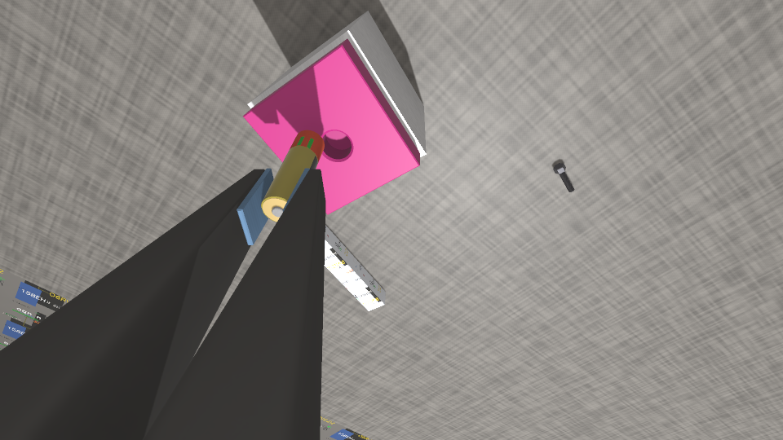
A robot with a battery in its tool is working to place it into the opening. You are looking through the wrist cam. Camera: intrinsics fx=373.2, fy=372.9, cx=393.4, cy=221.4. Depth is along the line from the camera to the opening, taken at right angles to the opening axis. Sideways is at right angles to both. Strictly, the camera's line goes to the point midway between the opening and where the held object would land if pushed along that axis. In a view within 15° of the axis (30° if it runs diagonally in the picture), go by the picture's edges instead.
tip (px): (310, 142)
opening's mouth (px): (336, 146)
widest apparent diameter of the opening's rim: 31 px
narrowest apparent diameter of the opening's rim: 27 px
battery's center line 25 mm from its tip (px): (296, 173)
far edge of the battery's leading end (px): (305, 152)
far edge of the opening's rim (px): (329, 158)
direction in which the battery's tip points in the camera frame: [0.09, -0.69, 0.72]
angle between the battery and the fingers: 9°
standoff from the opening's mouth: 9 mm
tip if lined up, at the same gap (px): (332, 153)
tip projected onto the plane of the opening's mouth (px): (314, 135)
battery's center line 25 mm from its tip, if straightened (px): (296, 165)
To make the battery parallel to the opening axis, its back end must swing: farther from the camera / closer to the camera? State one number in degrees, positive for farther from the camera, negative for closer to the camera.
-9
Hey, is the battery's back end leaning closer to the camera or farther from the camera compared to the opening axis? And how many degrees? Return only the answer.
9° farther
